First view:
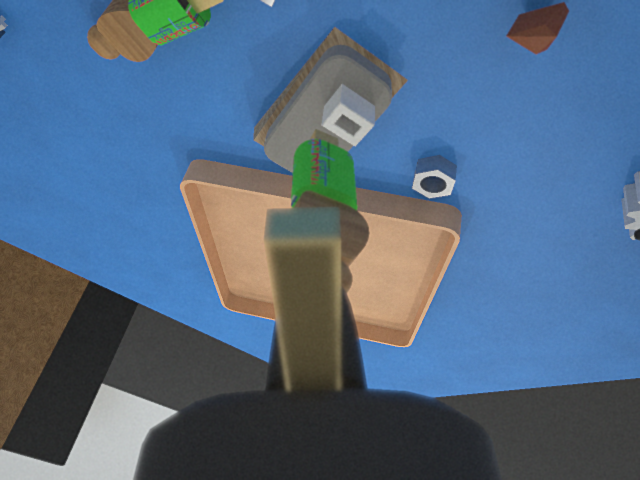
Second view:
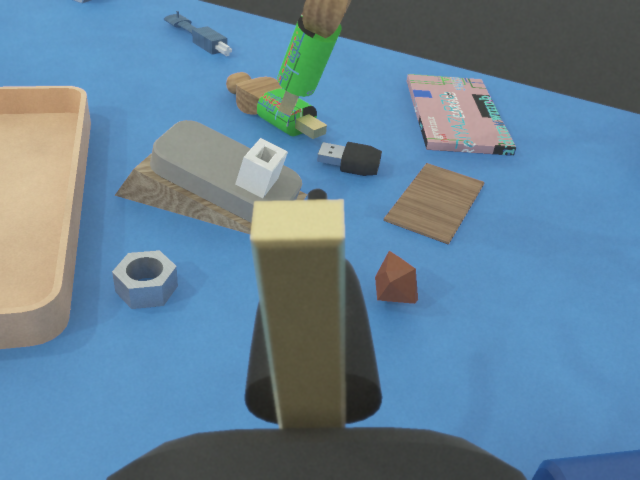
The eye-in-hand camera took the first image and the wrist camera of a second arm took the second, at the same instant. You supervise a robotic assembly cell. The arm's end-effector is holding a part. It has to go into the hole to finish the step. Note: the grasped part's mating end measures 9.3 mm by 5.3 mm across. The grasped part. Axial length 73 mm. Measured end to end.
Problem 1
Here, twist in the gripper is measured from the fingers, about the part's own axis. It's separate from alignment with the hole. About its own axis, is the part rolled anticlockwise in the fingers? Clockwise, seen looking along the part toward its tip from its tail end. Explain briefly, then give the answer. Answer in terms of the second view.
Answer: Across its tip, its midline runs from (281, 104) to (292, 110)
Square in the fingers, that would run from (281, 106) to (292, 108)
So it's rolled about 29° clockwise
Answer: No
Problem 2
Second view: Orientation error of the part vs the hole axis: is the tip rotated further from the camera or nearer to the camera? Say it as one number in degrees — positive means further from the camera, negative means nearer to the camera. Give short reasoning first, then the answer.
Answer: If it were straight, the part would be seen about 59° from end-on
It's seen about 55° from end-on
Its tail end leans 59 - 55 = 4° nearer to the camera, so its tip points further from the camera
Answer: 4
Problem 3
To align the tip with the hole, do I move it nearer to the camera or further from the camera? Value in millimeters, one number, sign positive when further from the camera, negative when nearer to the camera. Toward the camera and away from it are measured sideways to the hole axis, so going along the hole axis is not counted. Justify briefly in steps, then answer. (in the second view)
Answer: The second view: tip at (287, 107), hole at (266, 153)
The first view: tip at (323, 138), hole at (347, 125)
Let g be the gap along the axis, d the offset away from the second view's camera, and s the offset to the right in the second view
s ≈ 1.7 mm
In the second view it looks 20.0 mm out along the axis: 0.82 g + 0.58 d = 20.0
In the first view it looks -8.5 mm across the axis (right is positive): -0.94 d + 0.35 s = -8.5
Solving: g = 17.5 mm, d = 9.7 mm
Answer: -9.7
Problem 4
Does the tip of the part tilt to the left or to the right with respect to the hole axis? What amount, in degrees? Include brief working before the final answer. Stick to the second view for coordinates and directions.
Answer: Tip at (287, 107)
30 mm back along its center line: (312, 44)
If it were straight, that would be at (310, 40)
The difference has a component of 3.1 px to the right
At about 2.75 px/mm, that's 3.1 / 2.75 = 1.1 mm
Its tail end leans asin(1.1 / 30) = 2° that way, so its tip points to the left
Answer: Left, 2°
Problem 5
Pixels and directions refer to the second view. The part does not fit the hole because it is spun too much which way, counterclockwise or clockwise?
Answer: counterclockwise
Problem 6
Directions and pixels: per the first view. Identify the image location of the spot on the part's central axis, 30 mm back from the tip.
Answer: (324, 190)
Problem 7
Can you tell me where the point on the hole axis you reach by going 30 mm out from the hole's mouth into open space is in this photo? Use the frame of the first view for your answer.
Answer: (344, 171)
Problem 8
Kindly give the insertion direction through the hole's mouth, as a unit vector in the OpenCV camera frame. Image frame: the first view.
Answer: [0.08, -0.71, 0.70]
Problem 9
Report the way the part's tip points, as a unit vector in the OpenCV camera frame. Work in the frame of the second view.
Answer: [-0.35, 0.63, 0.70]
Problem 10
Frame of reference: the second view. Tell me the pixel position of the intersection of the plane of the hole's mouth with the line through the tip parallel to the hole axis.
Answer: (274, 142)
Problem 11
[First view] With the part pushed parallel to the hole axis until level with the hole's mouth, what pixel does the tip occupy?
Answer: (326, 113)
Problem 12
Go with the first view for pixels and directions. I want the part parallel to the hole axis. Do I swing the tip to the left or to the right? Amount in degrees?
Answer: Right, 4°
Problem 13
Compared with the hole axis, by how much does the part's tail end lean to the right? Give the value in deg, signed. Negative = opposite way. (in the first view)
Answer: 4
